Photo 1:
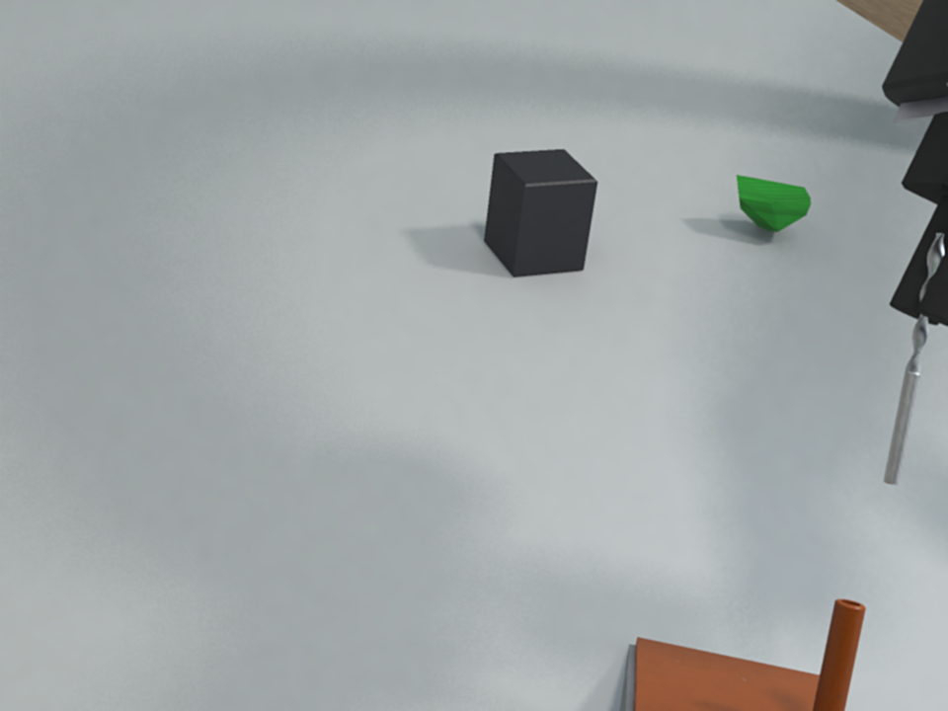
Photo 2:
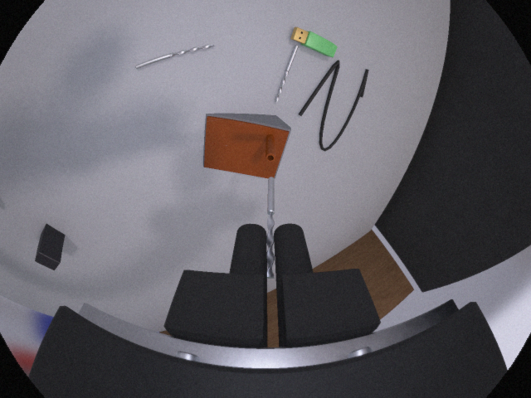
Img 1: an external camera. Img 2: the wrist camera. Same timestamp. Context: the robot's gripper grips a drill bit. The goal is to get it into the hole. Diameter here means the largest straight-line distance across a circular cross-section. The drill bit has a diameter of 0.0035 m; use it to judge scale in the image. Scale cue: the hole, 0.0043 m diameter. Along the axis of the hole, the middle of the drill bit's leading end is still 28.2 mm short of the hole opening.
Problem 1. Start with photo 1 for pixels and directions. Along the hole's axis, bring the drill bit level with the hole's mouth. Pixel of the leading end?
(865, 605)
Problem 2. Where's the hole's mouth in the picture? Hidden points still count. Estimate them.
(850, 603)
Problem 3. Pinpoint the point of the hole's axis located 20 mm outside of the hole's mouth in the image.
(868, 516)
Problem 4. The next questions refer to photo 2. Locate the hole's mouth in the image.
(270, 158)
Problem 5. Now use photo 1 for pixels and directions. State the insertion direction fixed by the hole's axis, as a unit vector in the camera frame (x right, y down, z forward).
[-0.17, 0.98, 0.09]
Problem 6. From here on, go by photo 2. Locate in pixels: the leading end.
(271, 179)
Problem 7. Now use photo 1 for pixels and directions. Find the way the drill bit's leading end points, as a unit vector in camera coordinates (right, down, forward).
[-0.17, 0.98, 0.07]
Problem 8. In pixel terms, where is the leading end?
(890, 483)
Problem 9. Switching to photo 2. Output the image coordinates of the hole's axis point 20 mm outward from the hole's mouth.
(270, 175)
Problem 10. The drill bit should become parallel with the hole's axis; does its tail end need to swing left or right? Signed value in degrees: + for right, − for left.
1
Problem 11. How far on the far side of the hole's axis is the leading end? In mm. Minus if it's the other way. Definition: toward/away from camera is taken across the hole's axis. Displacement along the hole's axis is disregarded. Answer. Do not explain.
-3.5
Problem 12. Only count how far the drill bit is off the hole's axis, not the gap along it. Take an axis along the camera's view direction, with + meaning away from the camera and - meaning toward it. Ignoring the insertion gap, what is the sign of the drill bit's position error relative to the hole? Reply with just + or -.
-
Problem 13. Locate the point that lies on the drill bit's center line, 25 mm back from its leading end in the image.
(270, 212)
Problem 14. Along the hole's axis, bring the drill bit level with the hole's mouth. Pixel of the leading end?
(270, 153)
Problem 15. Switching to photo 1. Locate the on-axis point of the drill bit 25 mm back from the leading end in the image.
(912, 374)
